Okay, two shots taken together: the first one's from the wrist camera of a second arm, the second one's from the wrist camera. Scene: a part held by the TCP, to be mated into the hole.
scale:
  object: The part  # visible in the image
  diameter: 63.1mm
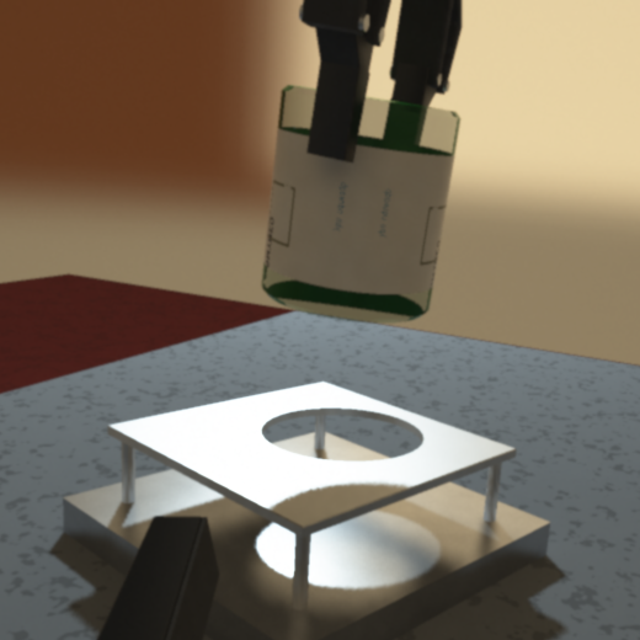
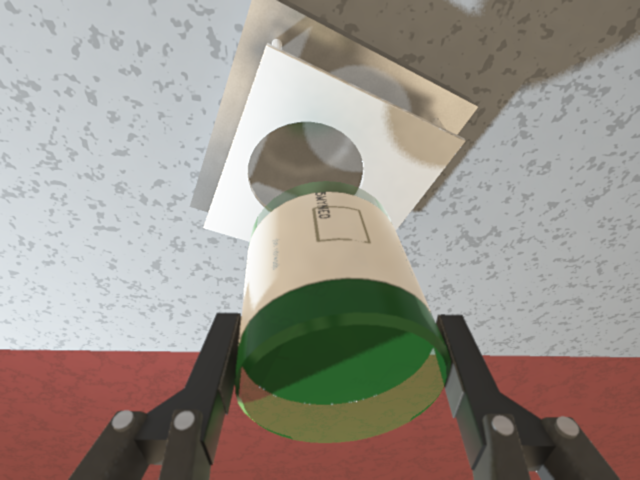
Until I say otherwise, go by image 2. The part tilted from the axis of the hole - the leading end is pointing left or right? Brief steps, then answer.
Leading end at (321, 242)
50 mm back along its center line: (335, 330)
If it were straight, that would be at (329, 338)
The difference has a component of 6.3 px right
At about 2.92 px/mm, that's 6.3 / 2.92 = 2.2 mm
Its tail end leans asin(2.2 / 50) = 3° that way, so its leading end points left
Answer: left
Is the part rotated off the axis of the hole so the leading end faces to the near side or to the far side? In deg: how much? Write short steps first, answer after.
Leading end at (321, 242)
50 mm back along its center line: (335, 330)
If it were straight, that would be at (329, 338)
The difference has a component of 7.5 px to the near side
At about 1.68 px/mm, that's 7.5 / 1.68 = 4.5 mm
Its tail end leans asin(4.5 / 50) = 5° that way, so its leading end points to the far side
Answer: 5° to the far side
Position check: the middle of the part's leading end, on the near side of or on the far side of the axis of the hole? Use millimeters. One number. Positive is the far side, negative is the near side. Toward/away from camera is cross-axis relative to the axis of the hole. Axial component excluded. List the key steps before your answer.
Image 2: leading end at (321, 242), hole at (306, 177)
Image 1: leading end at (345, 299), hole at (343, 432)
Let g be the gap along the axis, d the offset away from image 2's camera, and s the offset to the right in image 2
s ≈ 5.9 mm
In image 2 it looks 28.9 mm out along the axis: 0.53 g + 0.85 d - 0.02 s = 28.9
In image 1 it looks 49.5 mm out along the axis: 0.94 g + 0.1 d - 0.31 s = 49.5
Solving: g = 54.6 mm, d = 0.1 mm
Answer: 0.1
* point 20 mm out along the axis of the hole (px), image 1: (346, 383)
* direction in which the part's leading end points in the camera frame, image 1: [-0.15, 0.94, 0.29]
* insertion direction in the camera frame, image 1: [-0.08, 0.97, 0.23]
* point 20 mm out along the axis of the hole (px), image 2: (307, 198)
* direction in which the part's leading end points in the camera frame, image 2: [-0.09, -0.59, 0.80]
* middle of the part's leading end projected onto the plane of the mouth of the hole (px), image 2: (316, 177)
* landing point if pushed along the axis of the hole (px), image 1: (337, 436)
